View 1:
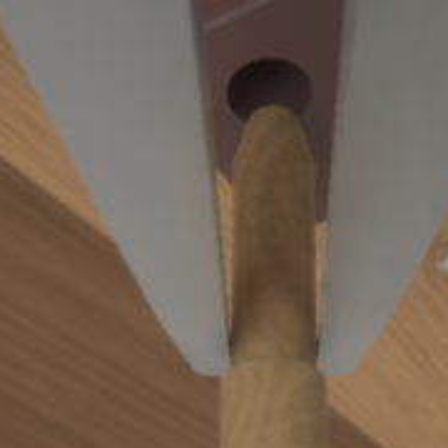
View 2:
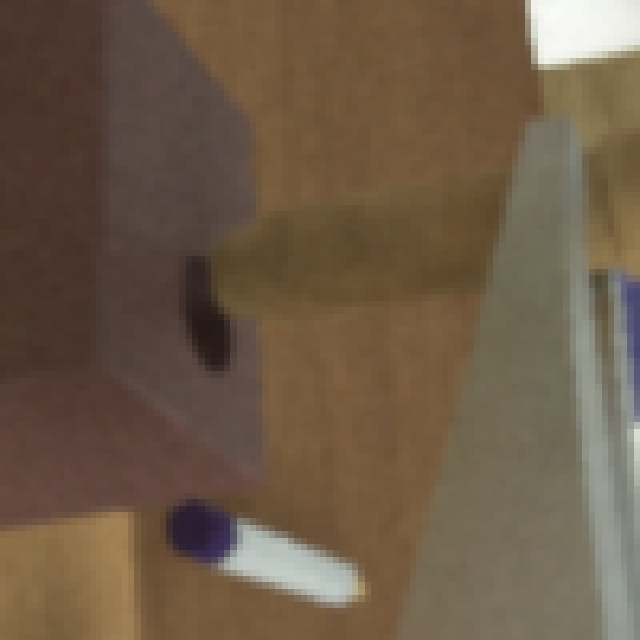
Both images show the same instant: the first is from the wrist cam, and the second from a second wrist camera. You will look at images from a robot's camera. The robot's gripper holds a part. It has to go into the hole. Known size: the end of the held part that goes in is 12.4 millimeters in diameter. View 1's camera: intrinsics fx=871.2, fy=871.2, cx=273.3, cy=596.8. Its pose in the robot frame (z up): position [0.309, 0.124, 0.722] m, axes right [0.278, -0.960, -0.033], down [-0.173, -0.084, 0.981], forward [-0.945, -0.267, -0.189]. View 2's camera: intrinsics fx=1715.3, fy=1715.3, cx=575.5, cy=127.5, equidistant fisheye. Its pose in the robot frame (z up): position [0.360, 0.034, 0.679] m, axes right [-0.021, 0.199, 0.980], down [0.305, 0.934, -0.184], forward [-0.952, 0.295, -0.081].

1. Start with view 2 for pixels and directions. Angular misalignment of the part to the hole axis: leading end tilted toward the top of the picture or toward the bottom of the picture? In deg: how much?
Up, 1.7 degrees
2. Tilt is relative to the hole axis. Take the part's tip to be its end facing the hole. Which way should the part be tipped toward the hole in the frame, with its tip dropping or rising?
dropping
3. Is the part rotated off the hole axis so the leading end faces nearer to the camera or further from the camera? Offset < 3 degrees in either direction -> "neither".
neither
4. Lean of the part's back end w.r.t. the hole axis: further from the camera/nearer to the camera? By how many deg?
Further, 1.1 degrees
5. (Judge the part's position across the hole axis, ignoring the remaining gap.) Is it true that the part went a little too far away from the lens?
Yes
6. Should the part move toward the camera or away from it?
toward
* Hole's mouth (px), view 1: (269,93)
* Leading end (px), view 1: (273,125)
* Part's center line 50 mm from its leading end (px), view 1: (273,427)
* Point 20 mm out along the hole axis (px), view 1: (274,211)
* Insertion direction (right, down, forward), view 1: [-0.04, -0.97, 0.22]
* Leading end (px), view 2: (224,279)
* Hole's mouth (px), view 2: (207,315)
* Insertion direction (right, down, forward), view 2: [-0.96, 0.22, 0.15]
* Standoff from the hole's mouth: 1.3 mm
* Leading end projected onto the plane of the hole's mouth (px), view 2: (213,281)
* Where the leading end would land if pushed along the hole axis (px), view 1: (273,118)
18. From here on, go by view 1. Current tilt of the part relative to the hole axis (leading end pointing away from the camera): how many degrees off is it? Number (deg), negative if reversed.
+0.2
